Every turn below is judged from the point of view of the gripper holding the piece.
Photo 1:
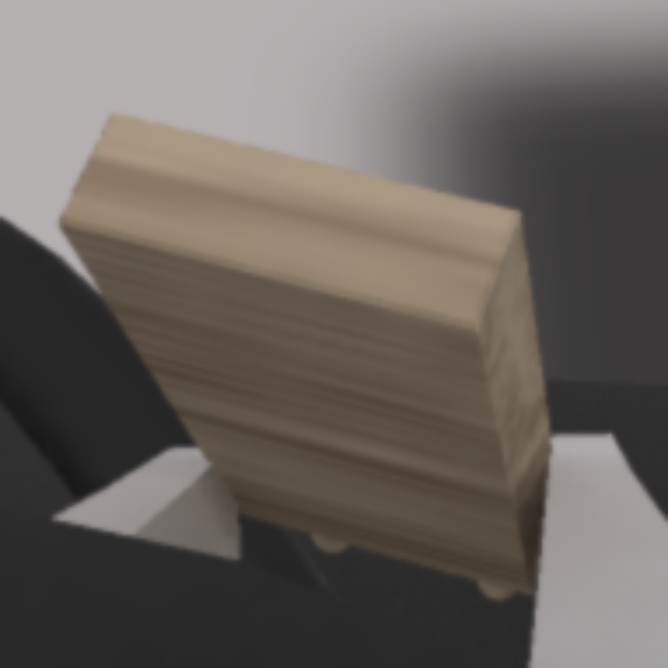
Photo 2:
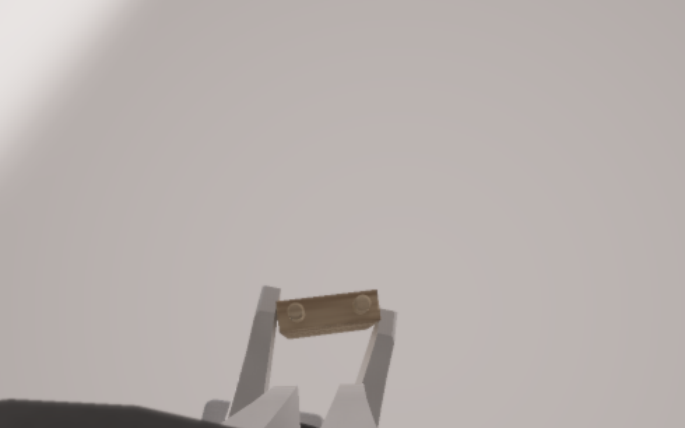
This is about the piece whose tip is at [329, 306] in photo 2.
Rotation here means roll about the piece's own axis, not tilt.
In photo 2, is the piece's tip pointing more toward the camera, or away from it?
toward
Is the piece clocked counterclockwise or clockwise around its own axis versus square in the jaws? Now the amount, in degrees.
clockwise, 18.2 degrees
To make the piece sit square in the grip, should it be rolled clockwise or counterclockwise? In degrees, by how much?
counterclockwise, 18.2 degrees
